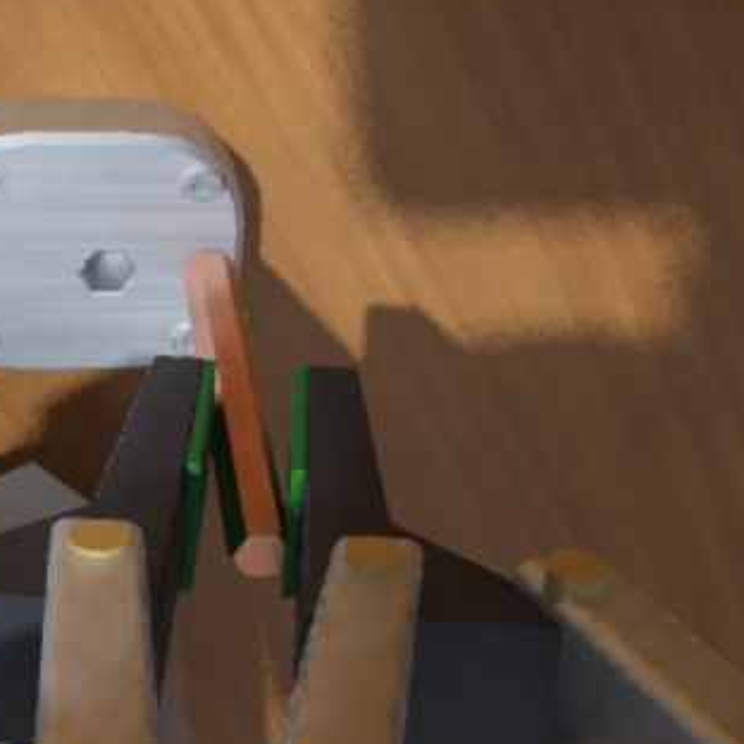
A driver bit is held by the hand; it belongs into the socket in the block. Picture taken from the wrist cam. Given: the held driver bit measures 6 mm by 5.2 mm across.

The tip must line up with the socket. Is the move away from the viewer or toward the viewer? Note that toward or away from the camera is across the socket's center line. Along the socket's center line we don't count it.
Toward
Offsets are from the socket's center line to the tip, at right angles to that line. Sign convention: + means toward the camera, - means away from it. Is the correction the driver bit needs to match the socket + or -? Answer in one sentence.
The correction is +.
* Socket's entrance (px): (107, 273)
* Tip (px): (207, 270)
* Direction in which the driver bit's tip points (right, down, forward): [-0.18, -0.44, 0.88]
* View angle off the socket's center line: 31 degrees
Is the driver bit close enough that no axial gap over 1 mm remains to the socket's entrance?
Yes
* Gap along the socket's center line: 0.2 mm
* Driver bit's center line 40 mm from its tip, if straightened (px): (249, 490)
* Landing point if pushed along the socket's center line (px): (207, 269)
